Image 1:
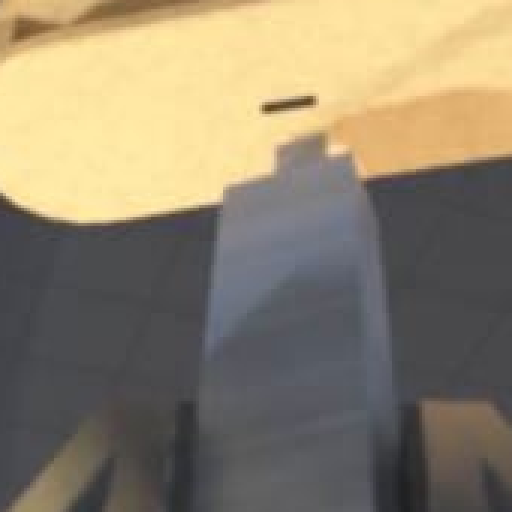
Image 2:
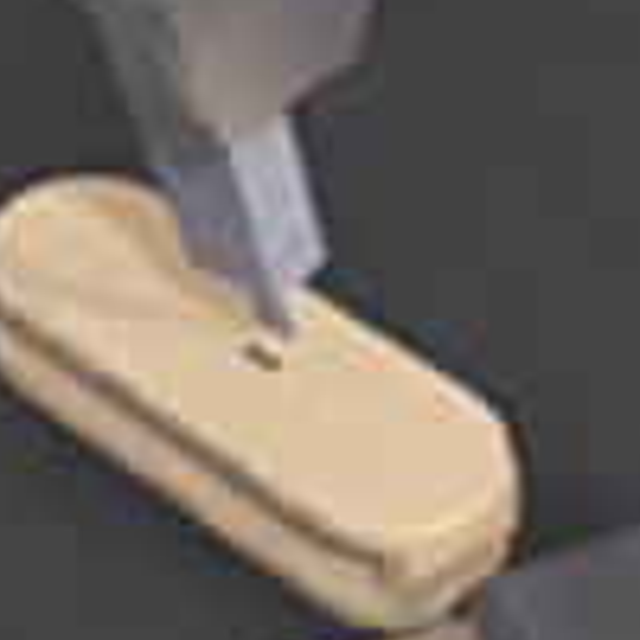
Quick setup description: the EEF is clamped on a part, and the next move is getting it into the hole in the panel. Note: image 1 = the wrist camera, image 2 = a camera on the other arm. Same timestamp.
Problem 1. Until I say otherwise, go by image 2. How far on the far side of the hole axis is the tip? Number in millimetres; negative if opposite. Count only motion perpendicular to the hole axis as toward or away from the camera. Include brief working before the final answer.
Image 2: tip at (278, 327), hole at (262, 358)
Image 1: tip at (301, 142), hole at (289, 105)
Let g be the gap along the axis, d the offset away from image 2's camera, and s the offset to the right in image 2
s ≈ 1.6 mm
In image 2 it looks 2.6 mm out along the axis: 0.72 g + 0.7 d = 2.6
In image 1 it looks 0.9 mm across the axis (right is positive): 0.84 d - 0.54 s = 0.9
Solving: g = 1.6 mm, d = 2.1 mm
=> 2.1
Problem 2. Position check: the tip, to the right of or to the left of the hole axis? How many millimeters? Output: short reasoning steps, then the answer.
Tip at (278, 327), hole at (262, 358)
Gap along the axis ≈ 1.6 mm
Pushed straight in, it lands at (279, 340)
Its miss has a component of 18.5 px right
Scale that way ≈ 11.22 px/mm
Offset = 18.5 / 11.22 = 1.6 mm
=> 1.6 mm right
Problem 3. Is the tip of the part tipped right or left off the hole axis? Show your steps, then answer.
Tip at (278, 327)
20 mm back along its center line: (231, 183)
If it were straight, that would be at (267, 156)
The difference has a component of 37.4 px left
At about 11.8 px/mm, that's 37.4 / 11.8 = 3.2 mm
Its rear end leans asin(3.2 / 20) = 9° that way, so its tip points right
=> right
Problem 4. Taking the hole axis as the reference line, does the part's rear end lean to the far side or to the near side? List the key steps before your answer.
Tip at (278, 327)
20 mm back along its center line: (231, 183)
If it were straight, that would be at (267, 156)
The difference has a component of 21.1 px to the near side
At about 7.7 px/mm, that's 21.1 / 7.7 = 2.7 mm
Its rear end leans asin(2.7 / 20) = 8° that way, so its tip points to the far side
=> near side
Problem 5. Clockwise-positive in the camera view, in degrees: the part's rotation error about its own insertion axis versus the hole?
-7°
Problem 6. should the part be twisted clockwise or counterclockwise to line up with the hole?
clockwise
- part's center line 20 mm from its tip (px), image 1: (300, 284)
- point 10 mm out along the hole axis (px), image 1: (292, 191)
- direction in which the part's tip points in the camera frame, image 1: [0.03, -0.64, 0.77]
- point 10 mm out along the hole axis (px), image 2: (256, 275)
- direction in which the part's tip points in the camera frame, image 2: [0.18, 0.70, 0.69]
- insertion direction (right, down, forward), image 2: [0.03, 0.81, 0.58]
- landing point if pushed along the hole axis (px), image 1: (301, 129)
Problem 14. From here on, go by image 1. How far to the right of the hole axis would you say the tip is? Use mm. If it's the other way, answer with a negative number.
0.9
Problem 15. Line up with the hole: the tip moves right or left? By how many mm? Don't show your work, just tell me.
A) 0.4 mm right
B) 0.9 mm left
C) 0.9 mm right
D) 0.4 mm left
B
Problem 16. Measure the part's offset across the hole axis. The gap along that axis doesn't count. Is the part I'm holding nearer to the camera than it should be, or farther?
It's farther than it should be.
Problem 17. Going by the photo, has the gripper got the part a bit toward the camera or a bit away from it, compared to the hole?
A bit away from the camera, 2.5 mm.
